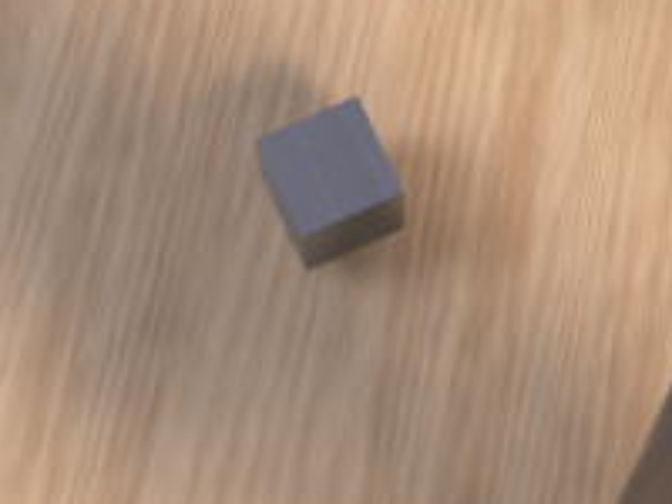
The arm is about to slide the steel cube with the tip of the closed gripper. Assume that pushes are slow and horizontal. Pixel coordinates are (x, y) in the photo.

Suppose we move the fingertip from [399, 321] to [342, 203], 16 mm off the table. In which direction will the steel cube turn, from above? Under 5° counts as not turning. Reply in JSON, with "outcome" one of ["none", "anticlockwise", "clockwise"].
{"outcome": "none"}
